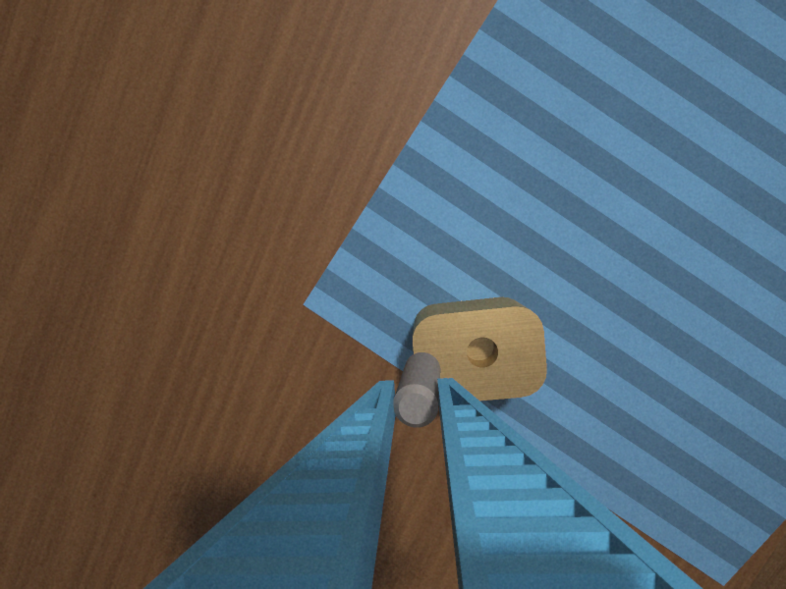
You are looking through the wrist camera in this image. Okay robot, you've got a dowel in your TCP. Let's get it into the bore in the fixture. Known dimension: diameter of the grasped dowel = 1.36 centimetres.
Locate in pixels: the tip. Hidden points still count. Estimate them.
(422, 368)
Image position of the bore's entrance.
(482, 352)
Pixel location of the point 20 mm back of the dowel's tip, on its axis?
(419, 386)
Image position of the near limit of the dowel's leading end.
(419, 356)
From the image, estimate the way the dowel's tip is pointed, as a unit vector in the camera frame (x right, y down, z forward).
[0.14, -0.13, 0.98]
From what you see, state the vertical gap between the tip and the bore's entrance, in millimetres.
28
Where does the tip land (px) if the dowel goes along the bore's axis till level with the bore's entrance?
(422, 349)
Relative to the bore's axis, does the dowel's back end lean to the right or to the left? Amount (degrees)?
4° left
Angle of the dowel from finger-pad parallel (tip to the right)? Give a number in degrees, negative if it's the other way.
4
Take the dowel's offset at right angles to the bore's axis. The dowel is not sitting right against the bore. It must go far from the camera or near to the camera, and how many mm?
Far from the camera, by 8 mm.
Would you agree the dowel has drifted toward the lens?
Yes
